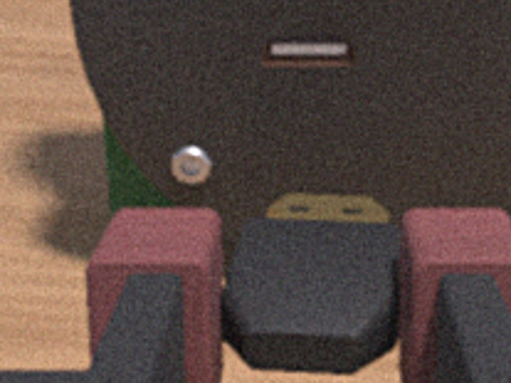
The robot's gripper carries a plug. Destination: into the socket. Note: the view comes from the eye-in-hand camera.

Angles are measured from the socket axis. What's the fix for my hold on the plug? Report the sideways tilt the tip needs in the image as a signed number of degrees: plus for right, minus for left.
-4°

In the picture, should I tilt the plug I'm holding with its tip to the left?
Yes

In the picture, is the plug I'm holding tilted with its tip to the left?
No

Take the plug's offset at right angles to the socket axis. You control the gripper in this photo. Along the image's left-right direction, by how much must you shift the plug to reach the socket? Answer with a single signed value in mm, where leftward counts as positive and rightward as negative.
+3.9 mm

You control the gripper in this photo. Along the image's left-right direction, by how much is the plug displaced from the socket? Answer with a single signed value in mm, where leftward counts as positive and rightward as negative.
-3.9 mm

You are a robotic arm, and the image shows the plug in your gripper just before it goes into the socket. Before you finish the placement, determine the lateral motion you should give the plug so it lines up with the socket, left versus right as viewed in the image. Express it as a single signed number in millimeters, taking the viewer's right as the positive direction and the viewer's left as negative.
-3.9 mm

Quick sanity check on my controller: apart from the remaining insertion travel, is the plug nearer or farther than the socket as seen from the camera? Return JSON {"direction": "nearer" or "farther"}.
{"direction": "farther"}

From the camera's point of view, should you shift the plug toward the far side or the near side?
The near side
